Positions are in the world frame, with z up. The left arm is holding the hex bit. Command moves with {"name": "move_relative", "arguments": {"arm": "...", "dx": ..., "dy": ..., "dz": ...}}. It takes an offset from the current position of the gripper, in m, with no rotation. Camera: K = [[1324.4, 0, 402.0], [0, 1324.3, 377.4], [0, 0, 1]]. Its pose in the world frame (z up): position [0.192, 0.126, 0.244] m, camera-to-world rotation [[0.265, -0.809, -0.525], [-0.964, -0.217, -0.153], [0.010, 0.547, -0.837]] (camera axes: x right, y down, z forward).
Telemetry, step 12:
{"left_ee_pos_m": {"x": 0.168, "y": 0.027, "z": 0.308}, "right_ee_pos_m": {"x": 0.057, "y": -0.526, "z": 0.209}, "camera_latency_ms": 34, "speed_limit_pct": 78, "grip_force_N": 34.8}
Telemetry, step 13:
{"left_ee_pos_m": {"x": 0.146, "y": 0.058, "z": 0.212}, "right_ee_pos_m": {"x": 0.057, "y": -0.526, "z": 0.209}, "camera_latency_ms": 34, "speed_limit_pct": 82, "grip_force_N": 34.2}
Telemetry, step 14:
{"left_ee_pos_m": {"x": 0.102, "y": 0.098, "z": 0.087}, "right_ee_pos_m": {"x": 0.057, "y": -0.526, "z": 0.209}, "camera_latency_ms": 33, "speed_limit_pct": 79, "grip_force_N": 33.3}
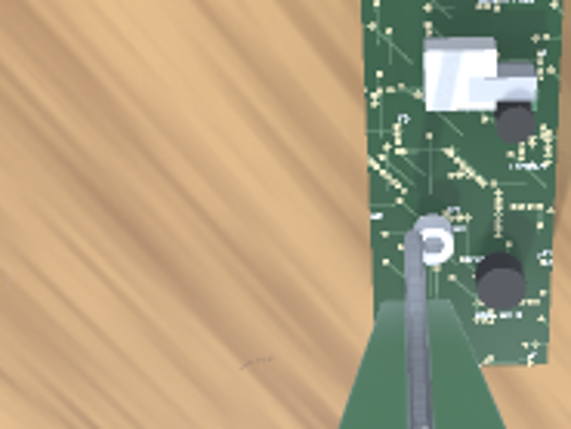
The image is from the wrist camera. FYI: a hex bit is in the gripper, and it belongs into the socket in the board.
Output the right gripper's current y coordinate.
-0.526

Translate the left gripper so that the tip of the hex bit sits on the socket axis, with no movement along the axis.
{"name": "move_relative", "arguments": {"arm": "left", "dx": -0.001, "dy": -0.003, "dz": 0.000}}

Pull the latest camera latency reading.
33 ms
